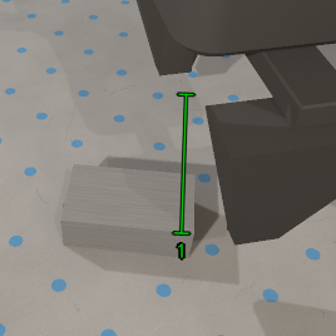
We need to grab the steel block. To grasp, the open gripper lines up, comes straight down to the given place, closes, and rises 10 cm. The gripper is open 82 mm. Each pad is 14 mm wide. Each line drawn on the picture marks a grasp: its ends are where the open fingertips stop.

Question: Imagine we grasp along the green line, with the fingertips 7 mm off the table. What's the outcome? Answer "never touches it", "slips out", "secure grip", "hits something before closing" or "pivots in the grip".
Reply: hits something before closing
